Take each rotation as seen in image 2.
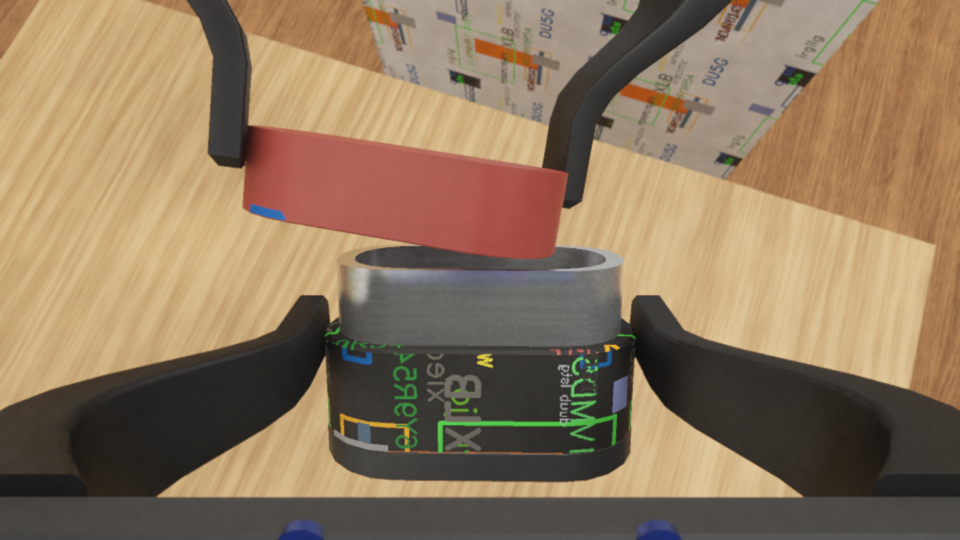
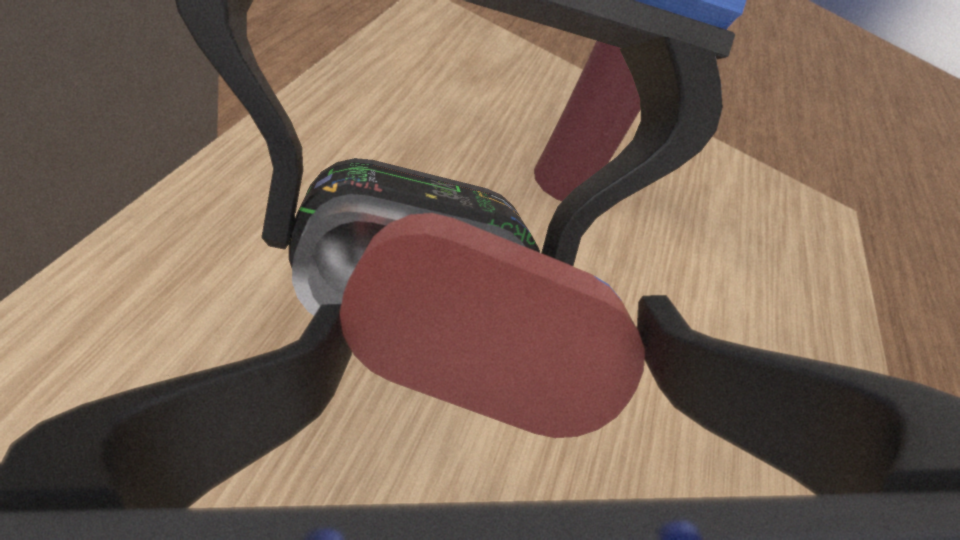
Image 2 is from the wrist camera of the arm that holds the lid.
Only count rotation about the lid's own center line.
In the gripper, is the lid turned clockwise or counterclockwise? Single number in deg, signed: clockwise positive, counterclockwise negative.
+25
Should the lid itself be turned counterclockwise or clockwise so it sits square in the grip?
Counterclockwise
